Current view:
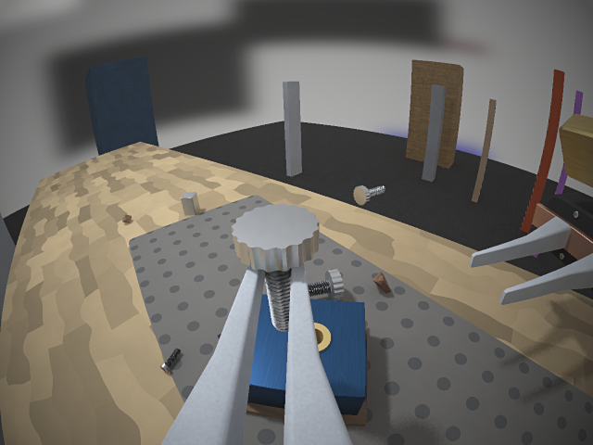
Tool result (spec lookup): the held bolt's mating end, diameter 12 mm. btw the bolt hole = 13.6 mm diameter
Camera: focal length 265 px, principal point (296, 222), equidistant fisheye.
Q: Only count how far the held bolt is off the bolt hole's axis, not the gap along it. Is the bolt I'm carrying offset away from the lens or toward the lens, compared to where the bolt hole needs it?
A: It's offset toward the lens.

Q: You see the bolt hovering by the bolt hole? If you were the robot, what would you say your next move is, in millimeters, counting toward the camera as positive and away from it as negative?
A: -21 mm

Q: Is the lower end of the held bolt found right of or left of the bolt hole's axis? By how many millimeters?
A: Left, 14 mm

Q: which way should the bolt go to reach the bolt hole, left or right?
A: right

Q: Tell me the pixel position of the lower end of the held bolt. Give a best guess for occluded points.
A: (285, 321)

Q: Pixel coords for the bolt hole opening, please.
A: (312, 336)

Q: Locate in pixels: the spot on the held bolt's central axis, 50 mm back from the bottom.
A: (275, 224)

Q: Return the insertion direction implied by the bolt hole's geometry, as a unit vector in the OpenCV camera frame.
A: [0.03, 0.86, 0.50]

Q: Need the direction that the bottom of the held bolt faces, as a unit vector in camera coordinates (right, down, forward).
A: [0.04, 0.86, 0.50]

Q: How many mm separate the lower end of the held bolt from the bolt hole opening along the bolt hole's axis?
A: 43 mm

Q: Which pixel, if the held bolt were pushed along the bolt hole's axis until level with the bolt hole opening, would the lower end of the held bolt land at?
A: (290, 367)

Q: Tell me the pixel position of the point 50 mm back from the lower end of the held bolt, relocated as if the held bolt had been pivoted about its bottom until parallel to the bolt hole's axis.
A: (276, 224)
